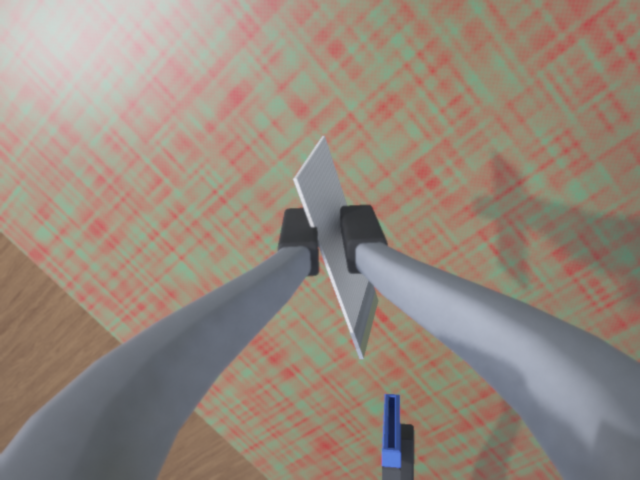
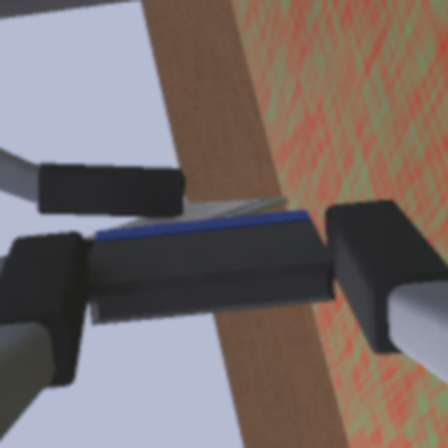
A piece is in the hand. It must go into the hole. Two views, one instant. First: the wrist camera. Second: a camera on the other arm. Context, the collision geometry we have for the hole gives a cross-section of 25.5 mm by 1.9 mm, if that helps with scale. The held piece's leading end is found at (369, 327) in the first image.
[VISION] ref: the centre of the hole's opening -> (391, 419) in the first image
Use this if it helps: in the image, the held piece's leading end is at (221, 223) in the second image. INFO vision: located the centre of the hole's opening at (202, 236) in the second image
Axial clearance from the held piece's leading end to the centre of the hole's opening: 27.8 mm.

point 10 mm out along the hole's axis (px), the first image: (392, 389)
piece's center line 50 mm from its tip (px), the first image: (318, 178)
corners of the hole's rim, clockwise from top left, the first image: (389, 395), (395, 396), (394, 447), (387, 447)
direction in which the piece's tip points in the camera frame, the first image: [0.30, 0.82, 0.48]
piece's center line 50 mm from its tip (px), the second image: (138, 222)
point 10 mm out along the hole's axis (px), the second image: (199, 216)
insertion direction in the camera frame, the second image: [0.02, 0.32, -0.95]
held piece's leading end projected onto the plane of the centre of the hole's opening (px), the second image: (233, 279)
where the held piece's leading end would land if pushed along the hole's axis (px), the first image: (370, 411)
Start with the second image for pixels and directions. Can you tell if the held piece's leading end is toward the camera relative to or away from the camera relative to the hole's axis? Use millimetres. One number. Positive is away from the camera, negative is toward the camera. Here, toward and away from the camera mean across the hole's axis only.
7
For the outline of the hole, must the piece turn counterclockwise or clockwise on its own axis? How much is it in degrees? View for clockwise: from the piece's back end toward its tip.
counterclockwise, 10 degrees
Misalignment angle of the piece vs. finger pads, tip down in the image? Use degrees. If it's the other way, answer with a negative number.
-15
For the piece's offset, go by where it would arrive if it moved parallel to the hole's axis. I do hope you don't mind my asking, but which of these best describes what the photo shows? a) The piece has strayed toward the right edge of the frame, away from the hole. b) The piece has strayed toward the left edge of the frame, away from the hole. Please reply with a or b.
a
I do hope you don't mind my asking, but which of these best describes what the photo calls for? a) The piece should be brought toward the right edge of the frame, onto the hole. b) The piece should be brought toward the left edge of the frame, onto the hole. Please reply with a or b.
b
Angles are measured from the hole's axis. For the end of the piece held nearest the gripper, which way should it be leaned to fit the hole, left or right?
right
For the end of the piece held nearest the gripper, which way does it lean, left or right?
left
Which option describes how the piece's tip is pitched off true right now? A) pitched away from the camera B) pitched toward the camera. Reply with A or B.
B
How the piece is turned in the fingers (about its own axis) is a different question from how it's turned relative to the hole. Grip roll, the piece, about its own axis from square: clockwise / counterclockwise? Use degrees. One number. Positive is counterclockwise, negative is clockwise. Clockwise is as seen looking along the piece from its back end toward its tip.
-17
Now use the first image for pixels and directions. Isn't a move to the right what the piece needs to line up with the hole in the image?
Yes
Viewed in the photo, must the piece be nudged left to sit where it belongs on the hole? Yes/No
No
